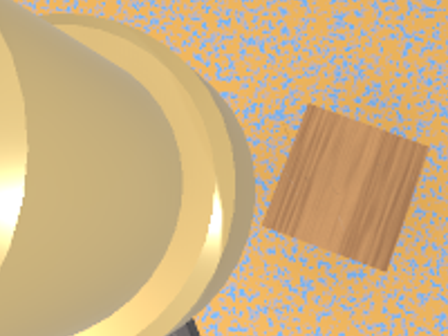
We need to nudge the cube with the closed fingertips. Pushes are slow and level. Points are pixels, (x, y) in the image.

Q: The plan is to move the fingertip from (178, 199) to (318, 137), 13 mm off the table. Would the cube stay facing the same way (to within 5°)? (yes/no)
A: no
